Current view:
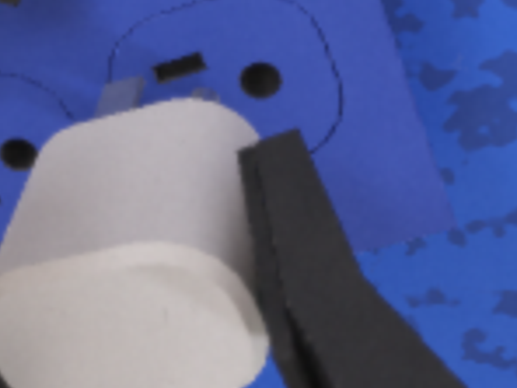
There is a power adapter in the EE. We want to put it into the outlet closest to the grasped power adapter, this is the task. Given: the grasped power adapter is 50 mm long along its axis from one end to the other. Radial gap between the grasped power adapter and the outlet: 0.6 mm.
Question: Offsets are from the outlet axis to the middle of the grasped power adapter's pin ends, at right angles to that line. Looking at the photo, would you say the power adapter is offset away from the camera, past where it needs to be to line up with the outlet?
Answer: Yes
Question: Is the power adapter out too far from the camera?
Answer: Yes
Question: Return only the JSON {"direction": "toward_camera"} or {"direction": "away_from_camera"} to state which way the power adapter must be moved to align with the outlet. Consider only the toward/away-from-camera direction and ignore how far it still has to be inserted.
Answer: {"direction": "toward_camera"}
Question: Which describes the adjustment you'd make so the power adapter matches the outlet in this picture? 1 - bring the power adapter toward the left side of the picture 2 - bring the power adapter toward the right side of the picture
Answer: 2
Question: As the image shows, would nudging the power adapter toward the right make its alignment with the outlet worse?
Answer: No
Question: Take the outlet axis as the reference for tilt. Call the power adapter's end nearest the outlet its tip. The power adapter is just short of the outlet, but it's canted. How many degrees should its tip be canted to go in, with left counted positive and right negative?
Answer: +5°
